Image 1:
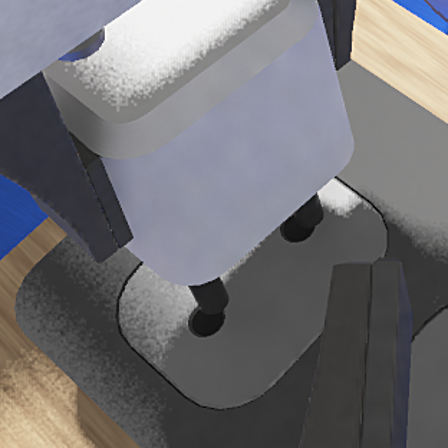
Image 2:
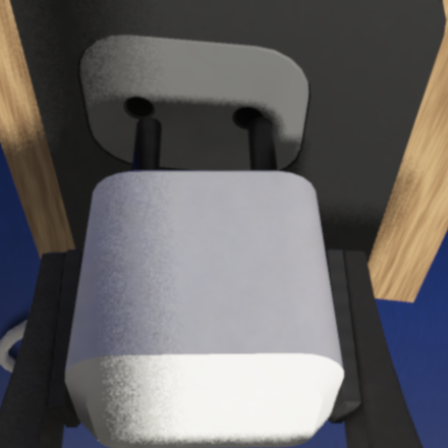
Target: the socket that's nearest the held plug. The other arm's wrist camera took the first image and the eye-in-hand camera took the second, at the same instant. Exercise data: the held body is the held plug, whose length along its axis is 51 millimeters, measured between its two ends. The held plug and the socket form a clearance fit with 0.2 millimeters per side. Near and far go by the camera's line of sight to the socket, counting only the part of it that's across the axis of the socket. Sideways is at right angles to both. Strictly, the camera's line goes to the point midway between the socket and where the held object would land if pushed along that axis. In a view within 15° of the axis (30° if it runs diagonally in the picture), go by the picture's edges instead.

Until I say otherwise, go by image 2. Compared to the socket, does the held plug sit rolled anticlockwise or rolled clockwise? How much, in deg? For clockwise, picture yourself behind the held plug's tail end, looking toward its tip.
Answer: 0.0 degrees

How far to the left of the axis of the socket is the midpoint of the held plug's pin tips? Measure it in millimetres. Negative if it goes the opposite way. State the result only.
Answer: -2

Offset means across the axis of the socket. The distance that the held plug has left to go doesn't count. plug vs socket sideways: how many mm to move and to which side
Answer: 2 mm, left

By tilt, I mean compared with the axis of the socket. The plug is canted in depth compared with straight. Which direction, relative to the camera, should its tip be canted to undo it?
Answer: Toward the camera

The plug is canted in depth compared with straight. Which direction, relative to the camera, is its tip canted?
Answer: Away from the camera

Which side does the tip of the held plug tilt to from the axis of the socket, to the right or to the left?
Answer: left
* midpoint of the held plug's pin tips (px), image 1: (263, 259)
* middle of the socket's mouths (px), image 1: (253, 271)
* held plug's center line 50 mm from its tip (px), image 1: (169, 30)
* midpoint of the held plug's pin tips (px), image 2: (204, 124)
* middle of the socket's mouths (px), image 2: (193, 113)
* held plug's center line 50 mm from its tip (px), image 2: (205, 415)
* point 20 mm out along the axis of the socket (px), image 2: (174, 204)
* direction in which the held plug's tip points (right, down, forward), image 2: [-0.02, -0.72, 0.69]
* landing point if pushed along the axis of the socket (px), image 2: (206, 117)
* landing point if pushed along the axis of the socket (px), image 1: (267, 263)
